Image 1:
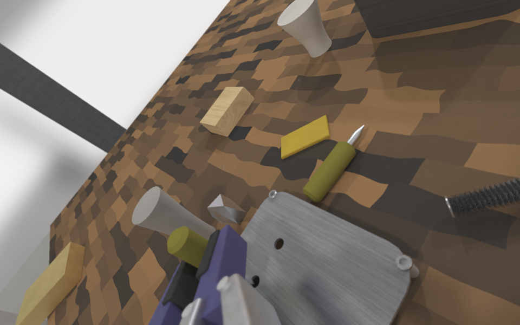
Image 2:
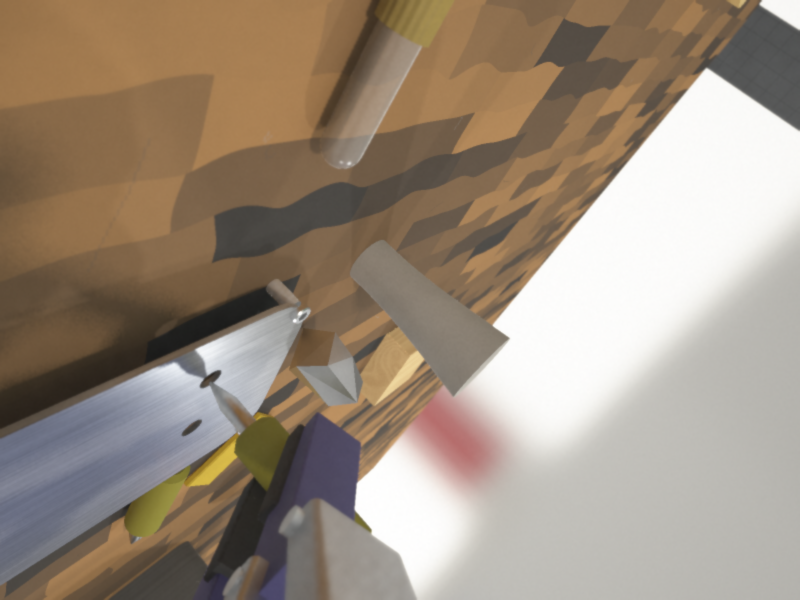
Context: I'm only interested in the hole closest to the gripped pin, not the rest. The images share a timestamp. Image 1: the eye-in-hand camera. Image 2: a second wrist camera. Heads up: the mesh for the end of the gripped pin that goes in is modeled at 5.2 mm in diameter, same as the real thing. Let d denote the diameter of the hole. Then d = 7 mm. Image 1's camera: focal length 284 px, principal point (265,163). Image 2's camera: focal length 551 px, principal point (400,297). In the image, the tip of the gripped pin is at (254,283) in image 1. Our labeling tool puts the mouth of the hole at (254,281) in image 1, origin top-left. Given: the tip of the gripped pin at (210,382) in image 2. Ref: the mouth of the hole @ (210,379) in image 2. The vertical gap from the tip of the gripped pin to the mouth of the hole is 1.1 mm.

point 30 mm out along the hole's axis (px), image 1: (218,264)
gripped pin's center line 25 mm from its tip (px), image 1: (224,266)
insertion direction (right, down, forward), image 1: [0.60, 0.54, 0.59]
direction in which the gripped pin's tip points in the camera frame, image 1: [0.59, 0.59, 0.56]
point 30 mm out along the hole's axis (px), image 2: (282,461)
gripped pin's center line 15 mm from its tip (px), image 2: (245,424)
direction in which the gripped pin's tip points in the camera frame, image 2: [-0.69, -0.70, 0.19]
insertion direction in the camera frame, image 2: [-0.70, -0.67, 0.24]
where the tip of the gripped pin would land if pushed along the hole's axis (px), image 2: (207,379)
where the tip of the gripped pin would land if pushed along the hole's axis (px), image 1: (255,283)
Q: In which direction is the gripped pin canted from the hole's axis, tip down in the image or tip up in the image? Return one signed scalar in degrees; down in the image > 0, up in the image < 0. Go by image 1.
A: 3
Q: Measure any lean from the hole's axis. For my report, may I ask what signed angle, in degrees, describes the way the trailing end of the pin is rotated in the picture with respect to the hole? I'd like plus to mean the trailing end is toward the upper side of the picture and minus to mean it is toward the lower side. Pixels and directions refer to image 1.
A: +3°
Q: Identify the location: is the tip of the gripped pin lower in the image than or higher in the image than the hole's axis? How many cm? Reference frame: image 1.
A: 0.11 cm lower
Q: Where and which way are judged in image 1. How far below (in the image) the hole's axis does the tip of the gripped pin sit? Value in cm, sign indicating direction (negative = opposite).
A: 0.11
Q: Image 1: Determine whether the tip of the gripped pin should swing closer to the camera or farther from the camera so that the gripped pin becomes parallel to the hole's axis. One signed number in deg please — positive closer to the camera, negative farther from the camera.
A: -1
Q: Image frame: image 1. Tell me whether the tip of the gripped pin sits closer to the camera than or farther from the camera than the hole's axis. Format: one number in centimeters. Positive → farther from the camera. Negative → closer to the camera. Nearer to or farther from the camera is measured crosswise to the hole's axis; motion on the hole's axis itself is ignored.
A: -0.10
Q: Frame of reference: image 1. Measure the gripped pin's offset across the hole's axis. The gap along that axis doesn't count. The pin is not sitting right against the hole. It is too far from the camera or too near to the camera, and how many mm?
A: Too near to the camera, by 1.0 mm.
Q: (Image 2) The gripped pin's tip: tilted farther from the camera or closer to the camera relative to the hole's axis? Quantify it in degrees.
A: 3 deg closer
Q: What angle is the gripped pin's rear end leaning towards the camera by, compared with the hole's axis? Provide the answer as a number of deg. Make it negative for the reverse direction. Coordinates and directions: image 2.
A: -3
